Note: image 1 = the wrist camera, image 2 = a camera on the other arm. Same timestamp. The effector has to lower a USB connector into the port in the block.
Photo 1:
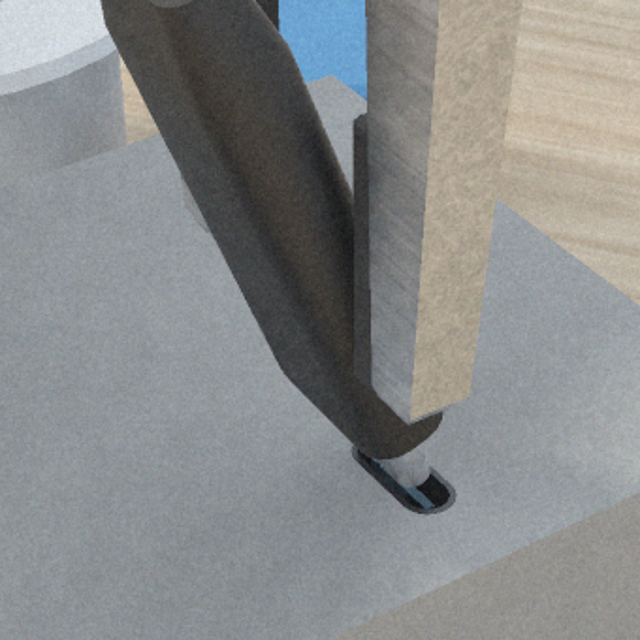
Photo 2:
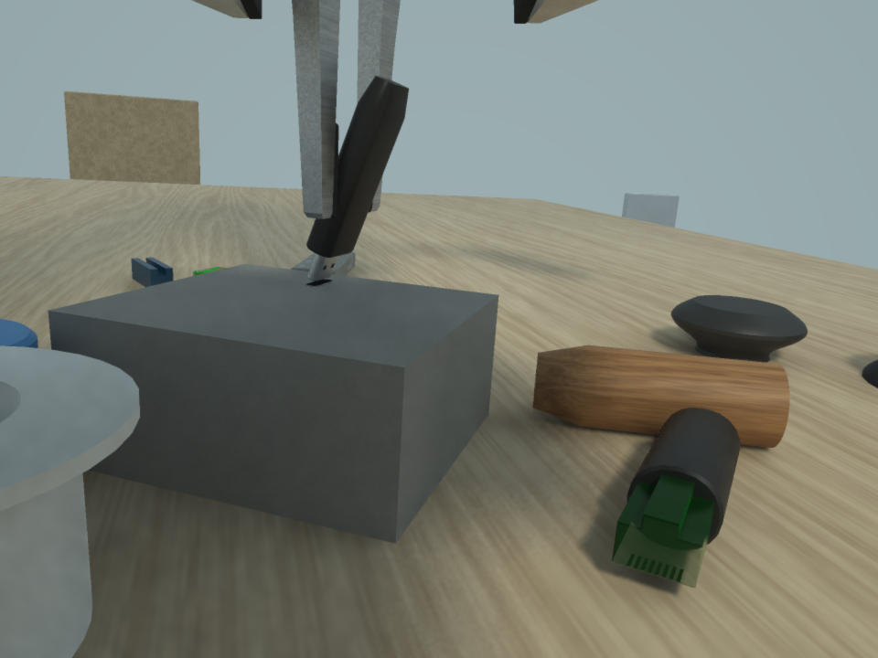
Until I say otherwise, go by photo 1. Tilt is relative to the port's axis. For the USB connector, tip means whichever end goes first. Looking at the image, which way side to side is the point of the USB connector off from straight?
Right
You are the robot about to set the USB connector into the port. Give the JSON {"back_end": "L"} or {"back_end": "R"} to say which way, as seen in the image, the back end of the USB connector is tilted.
{"back_end": "L"}
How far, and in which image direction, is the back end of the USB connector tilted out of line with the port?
17° to the left
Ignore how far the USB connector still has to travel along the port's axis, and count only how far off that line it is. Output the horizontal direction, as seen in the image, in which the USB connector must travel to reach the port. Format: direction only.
right
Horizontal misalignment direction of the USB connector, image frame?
left
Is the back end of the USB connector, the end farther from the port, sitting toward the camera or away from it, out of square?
Toward the camera
